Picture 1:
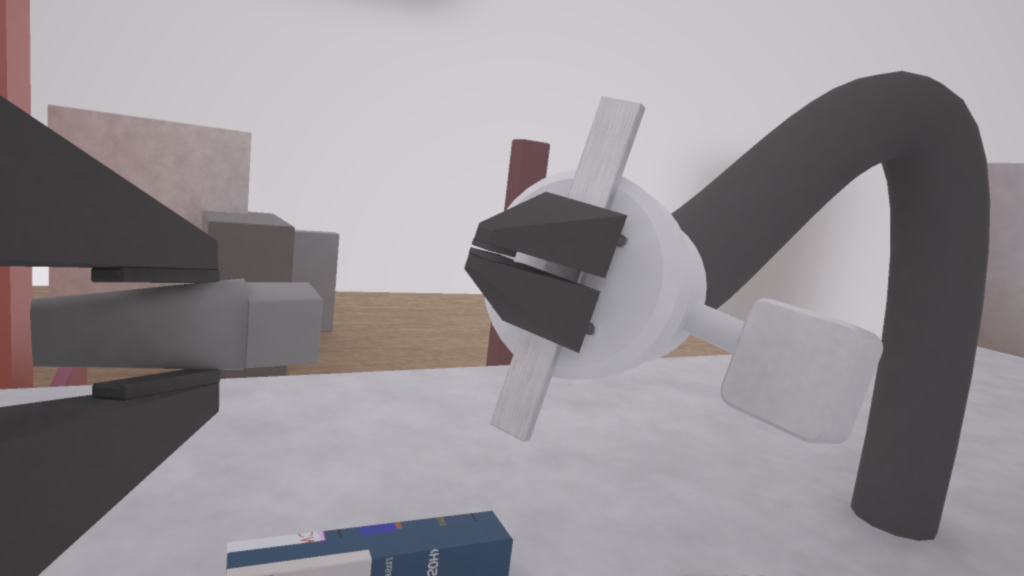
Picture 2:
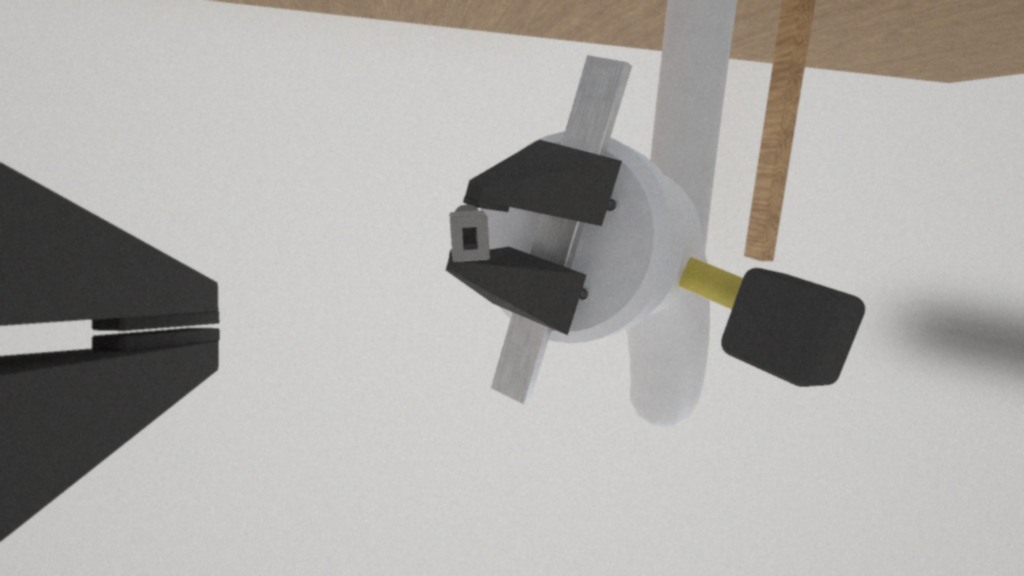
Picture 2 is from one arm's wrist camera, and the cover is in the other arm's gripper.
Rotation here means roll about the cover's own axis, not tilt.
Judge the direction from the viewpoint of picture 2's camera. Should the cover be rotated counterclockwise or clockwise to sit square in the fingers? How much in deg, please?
Clockwise, 18 degrees

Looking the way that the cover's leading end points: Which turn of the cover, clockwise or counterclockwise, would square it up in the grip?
Counterclockwise
